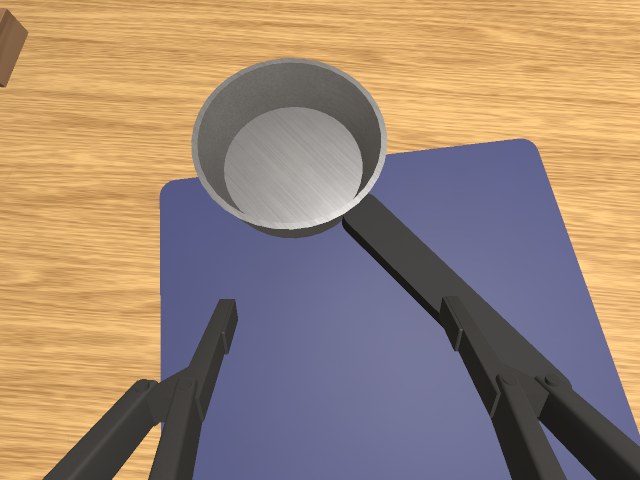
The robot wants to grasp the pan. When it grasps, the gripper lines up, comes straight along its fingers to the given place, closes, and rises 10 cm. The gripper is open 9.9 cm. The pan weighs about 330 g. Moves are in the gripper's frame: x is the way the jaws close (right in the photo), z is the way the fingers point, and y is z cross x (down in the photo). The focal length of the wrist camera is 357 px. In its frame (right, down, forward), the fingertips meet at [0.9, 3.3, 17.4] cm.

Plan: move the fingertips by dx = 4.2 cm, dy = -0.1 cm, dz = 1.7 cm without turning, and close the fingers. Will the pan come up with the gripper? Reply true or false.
false

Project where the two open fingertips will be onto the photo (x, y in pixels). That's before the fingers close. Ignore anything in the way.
[323, 285] and [510, 283]

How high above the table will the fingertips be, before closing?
3.1 cm
